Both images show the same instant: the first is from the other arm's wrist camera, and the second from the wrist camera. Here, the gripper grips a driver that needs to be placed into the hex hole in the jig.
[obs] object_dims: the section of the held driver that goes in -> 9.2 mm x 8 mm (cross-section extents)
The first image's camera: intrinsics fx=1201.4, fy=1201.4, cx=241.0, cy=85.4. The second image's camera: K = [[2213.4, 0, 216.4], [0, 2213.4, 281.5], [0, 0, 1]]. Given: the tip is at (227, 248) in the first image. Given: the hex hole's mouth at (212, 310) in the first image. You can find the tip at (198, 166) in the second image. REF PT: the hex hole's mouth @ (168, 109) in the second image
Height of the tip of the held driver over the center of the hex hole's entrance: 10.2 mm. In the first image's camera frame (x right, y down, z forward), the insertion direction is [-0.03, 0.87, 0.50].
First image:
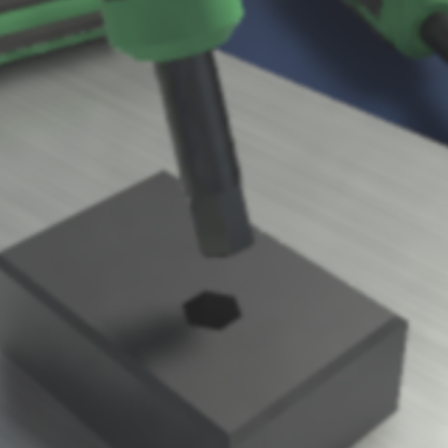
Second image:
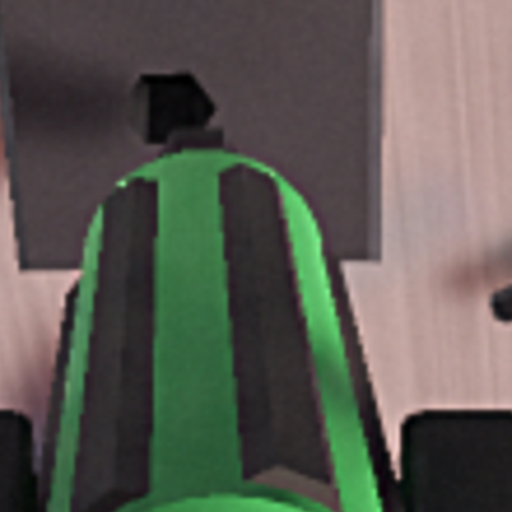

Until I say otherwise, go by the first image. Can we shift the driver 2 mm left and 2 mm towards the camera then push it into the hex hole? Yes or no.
No. Tilt the driver's back end 14 deg right and 17 deg towards the camera, pivoting on its tip. Then make that move, and slide it straight in.
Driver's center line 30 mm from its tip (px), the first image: (183, 57)
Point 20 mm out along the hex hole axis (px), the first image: (213, 203)
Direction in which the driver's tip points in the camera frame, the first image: [0.21, 0.95, 0.22]
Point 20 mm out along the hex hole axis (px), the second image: (164, 230)
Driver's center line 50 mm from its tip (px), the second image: (206, 326)
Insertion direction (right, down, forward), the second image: [0.00, -0.62, 0.78]
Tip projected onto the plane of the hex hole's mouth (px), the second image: (199, 107)
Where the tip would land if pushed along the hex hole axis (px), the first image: (226, 300)

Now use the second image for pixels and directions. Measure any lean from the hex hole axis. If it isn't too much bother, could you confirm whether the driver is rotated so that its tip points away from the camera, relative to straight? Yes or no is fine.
Yes

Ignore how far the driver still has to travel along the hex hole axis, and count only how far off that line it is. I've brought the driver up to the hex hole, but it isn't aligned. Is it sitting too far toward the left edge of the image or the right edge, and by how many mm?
The right edge, 3 mm
